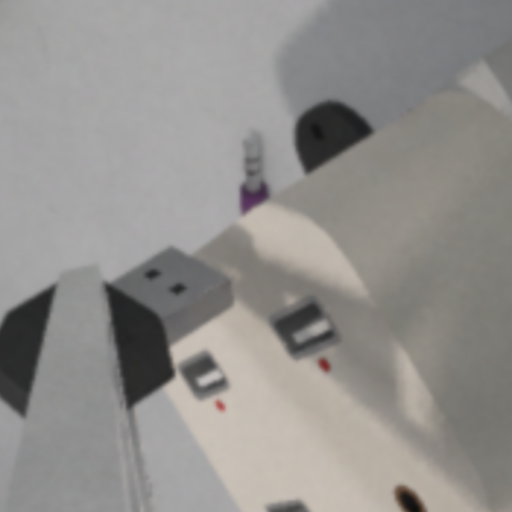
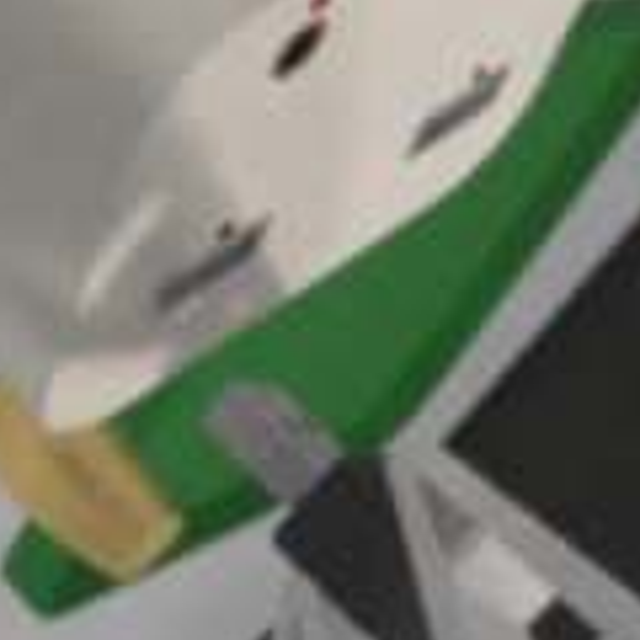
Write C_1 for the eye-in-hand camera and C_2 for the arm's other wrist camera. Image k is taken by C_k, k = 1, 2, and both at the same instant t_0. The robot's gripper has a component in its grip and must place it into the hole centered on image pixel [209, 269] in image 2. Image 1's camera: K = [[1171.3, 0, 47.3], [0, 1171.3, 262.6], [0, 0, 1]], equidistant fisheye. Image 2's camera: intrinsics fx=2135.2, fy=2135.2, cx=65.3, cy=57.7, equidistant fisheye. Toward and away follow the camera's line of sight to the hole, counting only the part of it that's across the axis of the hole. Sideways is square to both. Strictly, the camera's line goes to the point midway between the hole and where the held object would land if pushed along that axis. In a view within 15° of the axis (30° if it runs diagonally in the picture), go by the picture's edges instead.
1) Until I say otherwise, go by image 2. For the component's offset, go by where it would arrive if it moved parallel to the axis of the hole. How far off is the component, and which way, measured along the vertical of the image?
6.5 mm toward the bottom
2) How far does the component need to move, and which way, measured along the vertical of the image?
6.5 mm toward the top
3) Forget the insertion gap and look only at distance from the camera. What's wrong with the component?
Too far from the camera.
